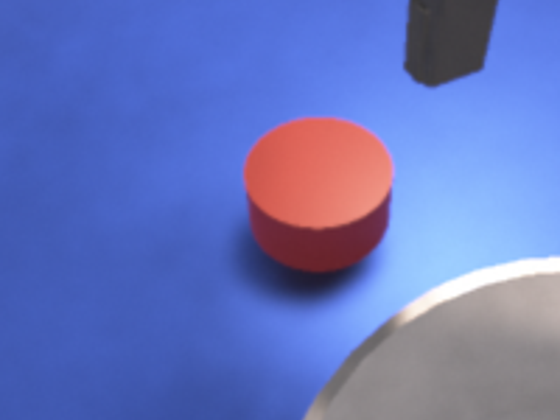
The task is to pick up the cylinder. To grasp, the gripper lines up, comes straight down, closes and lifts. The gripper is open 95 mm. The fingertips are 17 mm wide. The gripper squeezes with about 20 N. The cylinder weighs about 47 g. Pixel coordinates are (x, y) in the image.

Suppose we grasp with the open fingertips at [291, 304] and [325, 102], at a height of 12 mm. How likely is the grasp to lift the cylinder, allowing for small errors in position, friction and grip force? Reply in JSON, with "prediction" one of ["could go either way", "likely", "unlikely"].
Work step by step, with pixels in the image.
Way in: clear.
The fingers overlap it by 12 mm from their tips.
Width at the pads: 51 mm
Once gripped, the pads press on it head-on.
Weight: about 47 g
Center of mass: [319, 191], 3 mm horizontally from the middle of where it's gripped
The pads can hold that.
Answer: {"prediction": "likely"}
